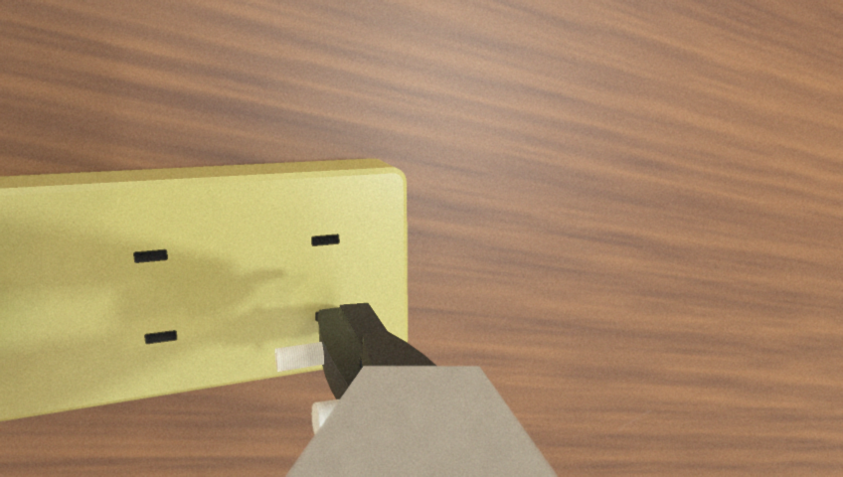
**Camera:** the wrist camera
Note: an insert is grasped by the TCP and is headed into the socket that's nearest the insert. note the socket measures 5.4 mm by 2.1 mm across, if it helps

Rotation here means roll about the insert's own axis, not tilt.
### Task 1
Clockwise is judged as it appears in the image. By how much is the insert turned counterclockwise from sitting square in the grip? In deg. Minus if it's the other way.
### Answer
-4
